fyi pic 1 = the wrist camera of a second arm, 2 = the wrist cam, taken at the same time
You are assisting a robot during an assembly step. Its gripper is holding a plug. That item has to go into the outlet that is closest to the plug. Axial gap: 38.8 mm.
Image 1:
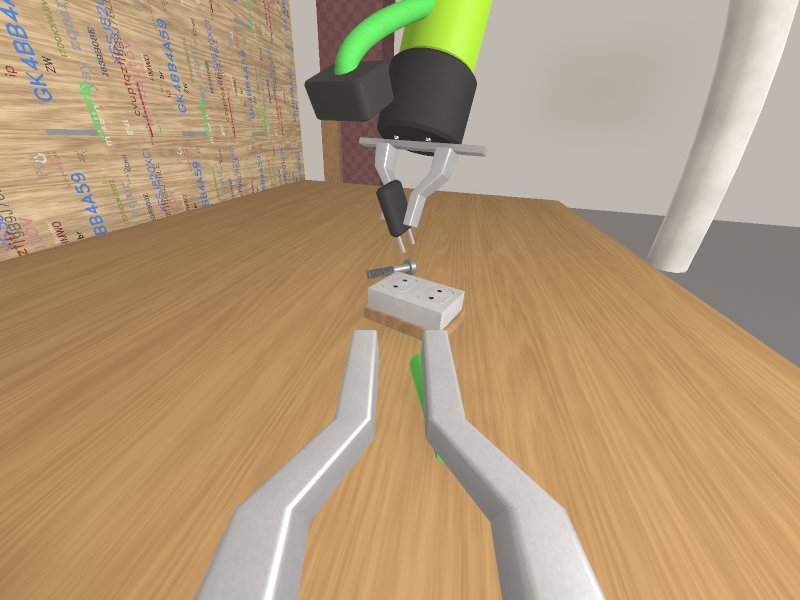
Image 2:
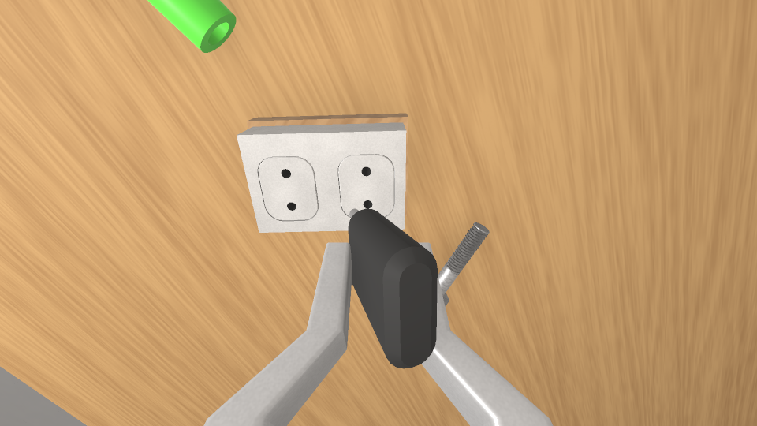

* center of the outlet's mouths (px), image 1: [400, 283]
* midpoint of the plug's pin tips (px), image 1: [408, 248]
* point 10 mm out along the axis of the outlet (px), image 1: [400, 274]
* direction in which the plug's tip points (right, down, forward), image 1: [0.31, 0.82, 0.47]
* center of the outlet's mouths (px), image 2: [367, 188]
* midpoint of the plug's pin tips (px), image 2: [355, 234]
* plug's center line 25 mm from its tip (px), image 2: [370, 255]
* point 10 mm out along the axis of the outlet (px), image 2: [366, 195]
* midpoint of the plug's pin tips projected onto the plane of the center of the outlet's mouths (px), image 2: [360, 198]
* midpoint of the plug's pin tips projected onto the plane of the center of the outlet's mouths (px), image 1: [406, 282]
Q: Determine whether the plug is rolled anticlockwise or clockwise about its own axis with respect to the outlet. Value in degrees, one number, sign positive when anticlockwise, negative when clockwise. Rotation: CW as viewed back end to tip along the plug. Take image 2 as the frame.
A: -2
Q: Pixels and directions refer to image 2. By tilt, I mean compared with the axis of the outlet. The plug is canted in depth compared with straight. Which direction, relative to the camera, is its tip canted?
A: Away from the camera
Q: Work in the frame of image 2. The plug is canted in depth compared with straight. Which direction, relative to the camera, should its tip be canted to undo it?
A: Toward the camera
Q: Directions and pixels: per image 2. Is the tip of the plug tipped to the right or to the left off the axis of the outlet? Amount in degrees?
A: 15° left
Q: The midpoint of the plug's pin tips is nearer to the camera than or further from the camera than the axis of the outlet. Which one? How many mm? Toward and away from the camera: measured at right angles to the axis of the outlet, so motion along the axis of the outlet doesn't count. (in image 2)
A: 6.4 mm further
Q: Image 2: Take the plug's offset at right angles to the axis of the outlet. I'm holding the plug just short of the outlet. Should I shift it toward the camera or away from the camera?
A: I should shift it toward the camera.
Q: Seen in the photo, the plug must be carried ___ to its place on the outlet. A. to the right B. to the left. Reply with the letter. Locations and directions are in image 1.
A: B
